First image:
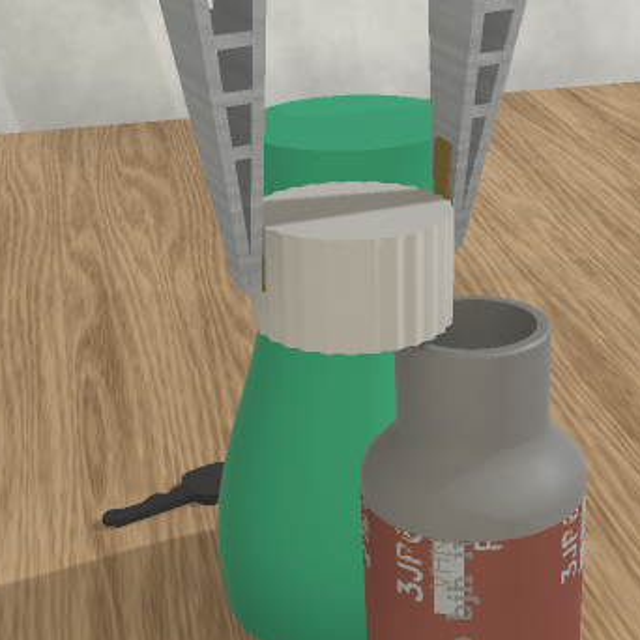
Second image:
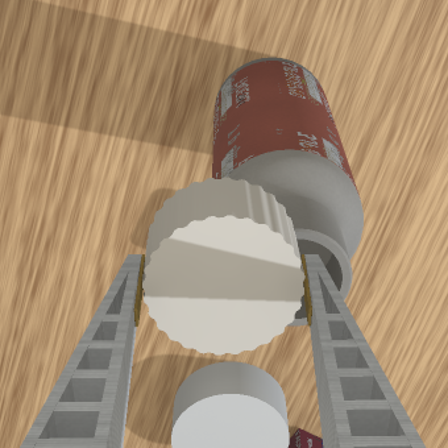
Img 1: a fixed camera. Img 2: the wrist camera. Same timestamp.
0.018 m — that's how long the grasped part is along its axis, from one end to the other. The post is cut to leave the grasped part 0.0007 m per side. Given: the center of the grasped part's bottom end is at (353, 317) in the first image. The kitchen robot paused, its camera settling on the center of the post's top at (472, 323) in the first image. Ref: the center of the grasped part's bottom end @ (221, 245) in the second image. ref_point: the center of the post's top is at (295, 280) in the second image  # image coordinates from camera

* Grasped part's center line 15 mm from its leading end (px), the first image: (351, 229)
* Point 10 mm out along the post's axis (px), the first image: (472, 266)
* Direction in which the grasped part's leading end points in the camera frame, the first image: [0.01, 0.90, 0.44]
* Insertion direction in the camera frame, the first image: [0.03, 0.88, 0.47]
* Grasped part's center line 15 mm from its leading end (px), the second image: (223, 279)
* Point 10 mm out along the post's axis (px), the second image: (299, 303)
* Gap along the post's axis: 0.16 cm
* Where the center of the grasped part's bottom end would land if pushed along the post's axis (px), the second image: (221, 241)
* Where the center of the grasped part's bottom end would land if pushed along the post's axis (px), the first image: (353, 325)

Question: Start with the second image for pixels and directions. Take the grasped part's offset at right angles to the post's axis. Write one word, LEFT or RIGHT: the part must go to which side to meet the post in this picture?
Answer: RIGHT

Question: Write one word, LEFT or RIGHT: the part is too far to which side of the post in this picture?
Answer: LEFT

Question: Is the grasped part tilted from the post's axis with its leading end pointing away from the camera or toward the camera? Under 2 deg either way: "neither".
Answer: neither

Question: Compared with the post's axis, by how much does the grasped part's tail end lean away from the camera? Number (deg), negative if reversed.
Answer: -1

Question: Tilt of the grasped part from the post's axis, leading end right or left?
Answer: Left

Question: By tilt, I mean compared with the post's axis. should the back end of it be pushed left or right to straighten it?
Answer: left

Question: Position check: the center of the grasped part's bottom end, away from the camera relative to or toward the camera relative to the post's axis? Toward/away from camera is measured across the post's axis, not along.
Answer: Toward

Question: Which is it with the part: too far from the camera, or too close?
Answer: Too close to the camera, 11.5 mm.

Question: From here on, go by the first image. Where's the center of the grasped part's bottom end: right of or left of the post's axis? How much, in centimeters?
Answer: Left, 1.98 cm

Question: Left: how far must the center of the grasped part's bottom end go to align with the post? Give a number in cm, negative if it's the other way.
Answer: -1.98
